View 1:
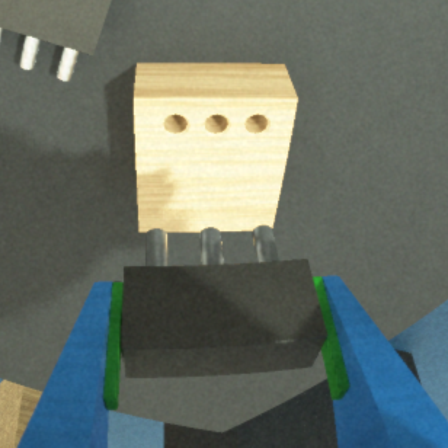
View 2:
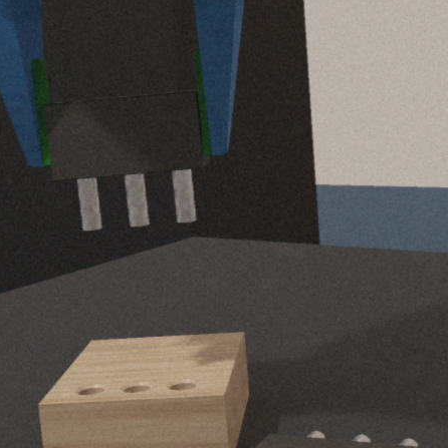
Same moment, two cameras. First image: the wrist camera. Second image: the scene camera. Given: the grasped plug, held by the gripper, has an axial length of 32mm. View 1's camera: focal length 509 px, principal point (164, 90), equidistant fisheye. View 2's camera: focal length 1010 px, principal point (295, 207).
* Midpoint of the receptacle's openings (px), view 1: (216, 125)
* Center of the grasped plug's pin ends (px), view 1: (209, 233)
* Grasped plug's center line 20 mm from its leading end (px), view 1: (218, 308)
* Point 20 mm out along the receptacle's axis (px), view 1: (222, 171)
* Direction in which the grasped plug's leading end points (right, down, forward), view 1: [-0.02, -0.55, 0.84]
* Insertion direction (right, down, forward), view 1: [0.00, -0.54, 0.84]
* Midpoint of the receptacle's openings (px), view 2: (136, 387)
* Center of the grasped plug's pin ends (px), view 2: (139, 224)
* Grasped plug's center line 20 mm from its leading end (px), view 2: (130, 146)
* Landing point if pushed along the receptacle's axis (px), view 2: (154, 388)
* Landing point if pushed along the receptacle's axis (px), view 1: (199, 121)

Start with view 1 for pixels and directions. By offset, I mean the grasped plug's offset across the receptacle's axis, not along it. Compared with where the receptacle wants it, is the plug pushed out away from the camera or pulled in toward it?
Pulled in

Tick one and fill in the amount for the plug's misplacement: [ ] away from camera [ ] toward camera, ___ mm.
Toward camera, 2.3 mm

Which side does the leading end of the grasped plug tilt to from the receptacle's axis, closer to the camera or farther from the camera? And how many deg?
0.7° closer

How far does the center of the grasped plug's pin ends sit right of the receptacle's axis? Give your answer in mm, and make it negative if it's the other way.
-4.8

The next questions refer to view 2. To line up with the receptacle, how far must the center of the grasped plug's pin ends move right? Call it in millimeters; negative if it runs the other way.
-4.6

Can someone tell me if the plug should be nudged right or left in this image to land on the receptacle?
It should be nudged left.

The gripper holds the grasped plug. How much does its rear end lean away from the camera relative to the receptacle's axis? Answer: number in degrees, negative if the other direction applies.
0.8
